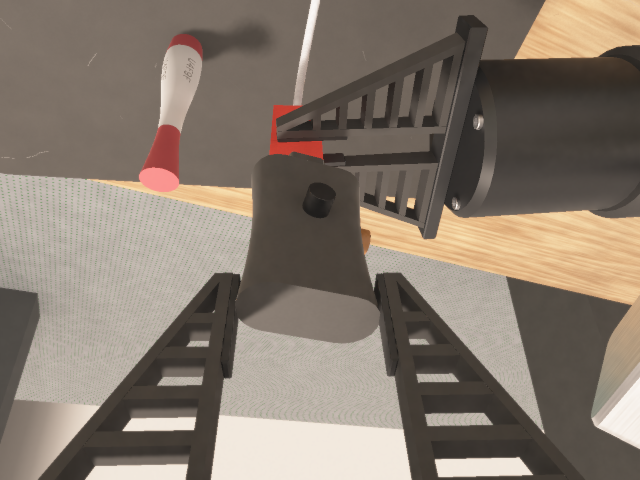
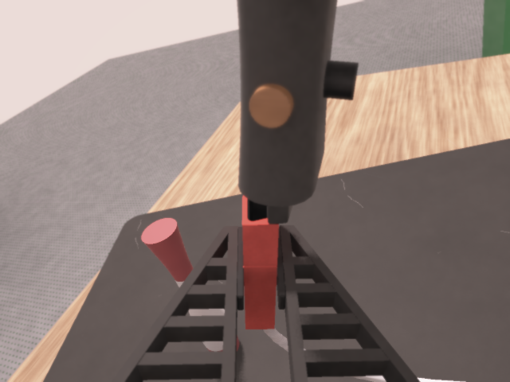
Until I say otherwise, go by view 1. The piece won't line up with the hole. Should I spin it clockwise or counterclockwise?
Spin it 16° counterclockwise.
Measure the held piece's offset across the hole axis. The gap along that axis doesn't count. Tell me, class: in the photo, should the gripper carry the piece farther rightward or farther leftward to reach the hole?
It should carry it farther leftward.
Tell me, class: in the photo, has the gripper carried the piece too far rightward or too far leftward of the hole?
It has carried it too far rightward.
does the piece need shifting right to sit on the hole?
no
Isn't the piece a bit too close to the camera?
Yes
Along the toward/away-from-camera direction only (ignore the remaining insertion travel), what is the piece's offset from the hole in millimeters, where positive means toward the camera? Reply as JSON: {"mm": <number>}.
{"mm": 6}
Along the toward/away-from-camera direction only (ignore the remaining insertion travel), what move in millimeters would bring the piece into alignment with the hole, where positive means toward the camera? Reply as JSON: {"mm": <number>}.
{"mm": -6}
